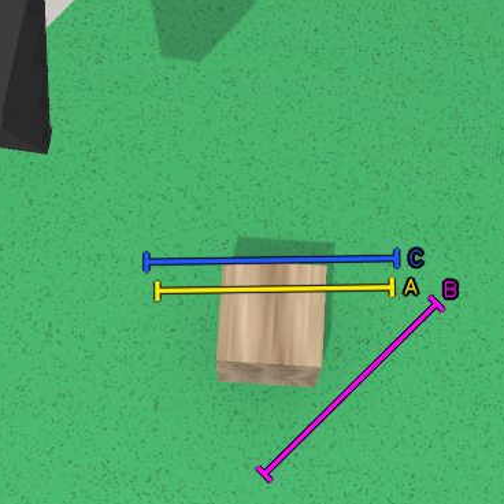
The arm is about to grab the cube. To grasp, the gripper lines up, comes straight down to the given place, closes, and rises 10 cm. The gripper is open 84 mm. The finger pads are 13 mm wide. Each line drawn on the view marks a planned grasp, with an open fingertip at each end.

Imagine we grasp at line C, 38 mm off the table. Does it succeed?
No.
